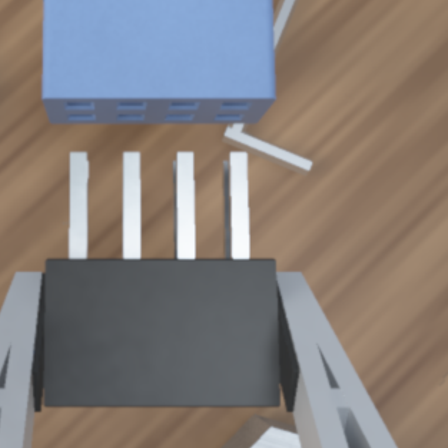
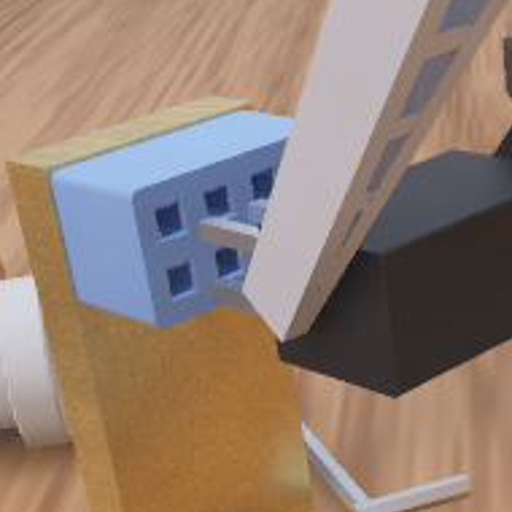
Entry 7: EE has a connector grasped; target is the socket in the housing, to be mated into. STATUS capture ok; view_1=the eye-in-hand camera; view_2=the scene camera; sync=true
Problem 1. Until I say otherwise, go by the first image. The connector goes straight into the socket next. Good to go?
Yes. It's lined up and straight, so push it straight in.
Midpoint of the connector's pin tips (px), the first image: x=156, y=158
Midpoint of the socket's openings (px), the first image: x=156, y=111
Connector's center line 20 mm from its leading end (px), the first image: x=157, y=288
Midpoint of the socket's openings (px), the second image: x=247, y=224
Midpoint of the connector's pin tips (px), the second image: x=283, y=231
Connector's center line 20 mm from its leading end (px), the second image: x=389, y=256
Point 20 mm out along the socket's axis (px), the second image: x=348, y=248
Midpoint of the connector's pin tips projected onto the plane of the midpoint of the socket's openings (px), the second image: x=247, y=222
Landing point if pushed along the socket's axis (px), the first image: x=156, y=111
